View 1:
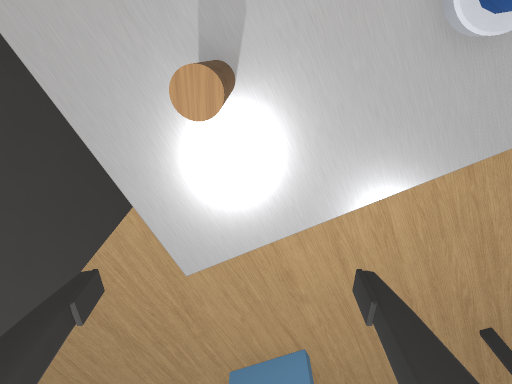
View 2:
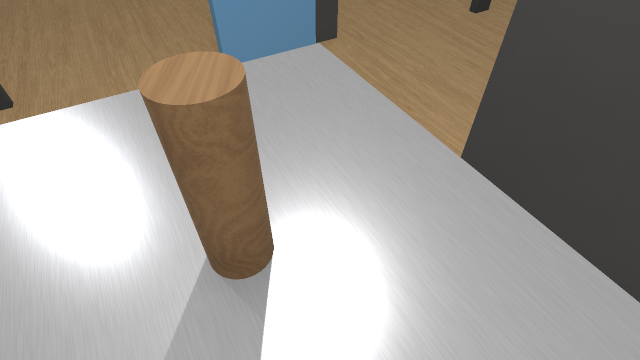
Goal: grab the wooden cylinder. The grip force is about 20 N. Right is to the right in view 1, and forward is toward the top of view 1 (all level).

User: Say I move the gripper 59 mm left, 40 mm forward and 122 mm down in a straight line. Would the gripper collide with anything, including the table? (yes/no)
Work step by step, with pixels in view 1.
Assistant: Path of the gripper's tip: [227, 279] to [152, 103]
Height above the table: 245 mm to 123 mm
Nothing is in the way.
Answer: no
